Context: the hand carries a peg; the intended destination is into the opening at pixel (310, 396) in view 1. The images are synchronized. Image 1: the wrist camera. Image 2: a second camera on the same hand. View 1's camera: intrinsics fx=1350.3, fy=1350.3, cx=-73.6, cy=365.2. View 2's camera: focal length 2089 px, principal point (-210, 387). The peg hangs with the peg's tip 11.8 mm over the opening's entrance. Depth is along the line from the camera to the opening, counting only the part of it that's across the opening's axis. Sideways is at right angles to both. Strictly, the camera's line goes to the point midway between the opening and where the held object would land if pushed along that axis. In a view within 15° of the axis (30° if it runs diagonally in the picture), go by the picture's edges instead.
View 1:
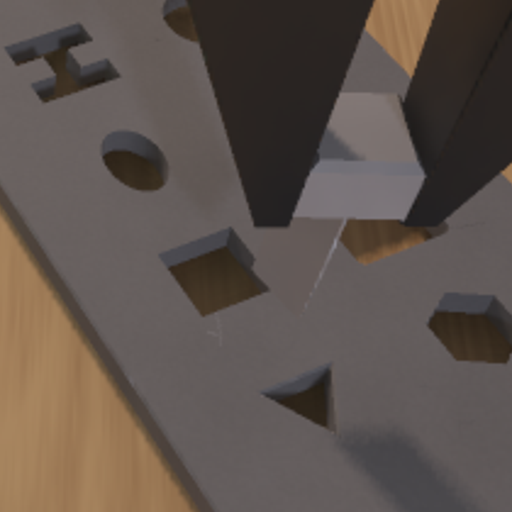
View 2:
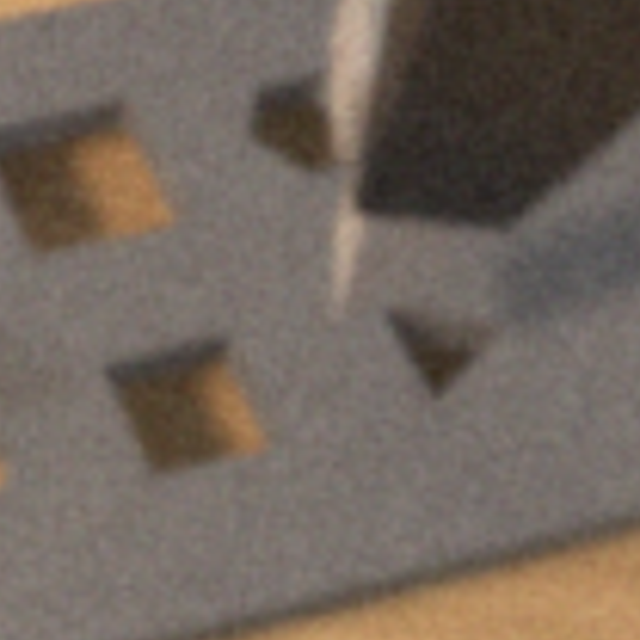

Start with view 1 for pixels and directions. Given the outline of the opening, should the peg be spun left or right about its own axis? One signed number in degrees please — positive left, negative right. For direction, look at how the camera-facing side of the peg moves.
-24

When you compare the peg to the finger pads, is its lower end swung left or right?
Left

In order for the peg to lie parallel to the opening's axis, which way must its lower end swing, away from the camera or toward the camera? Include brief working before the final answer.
Lower end at (291, 286)
20 mm back along its center line: (339, 174)
If it were straight, that would be at (330, 177)
The difference has a component of 6.3 px away from the camera
At about 6.45 px/mm, that's 6.3 / 6.45 = 1.0 mm
Its top leans asin(1.0 / 20) = 3° that way, so its lower end points toward the camera
Final answer: Away

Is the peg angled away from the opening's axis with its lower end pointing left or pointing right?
Left

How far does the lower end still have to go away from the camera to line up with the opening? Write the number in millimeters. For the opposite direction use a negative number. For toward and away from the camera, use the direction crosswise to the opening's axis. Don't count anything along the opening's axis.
-6.2

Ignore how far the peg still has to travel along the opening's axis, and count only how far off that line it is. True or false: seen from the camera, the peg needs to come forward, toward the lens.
True
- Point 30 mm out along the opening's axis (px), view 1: (372, 247)
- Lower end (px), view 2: (368, 279)
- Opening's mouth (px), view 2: (439, 342)
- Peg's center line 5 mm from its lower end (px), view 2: (381, 238)
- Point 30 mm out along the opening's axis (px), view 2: (542, 104)
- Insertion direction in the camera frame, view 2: [0.00, 0.57, 0.82]
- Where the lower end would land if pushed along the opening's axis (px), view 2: (337, 364)
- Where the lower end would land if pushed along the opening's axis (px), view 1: (272, 341)

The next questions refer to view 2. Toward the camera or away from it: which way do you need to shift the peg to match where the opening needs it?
Away
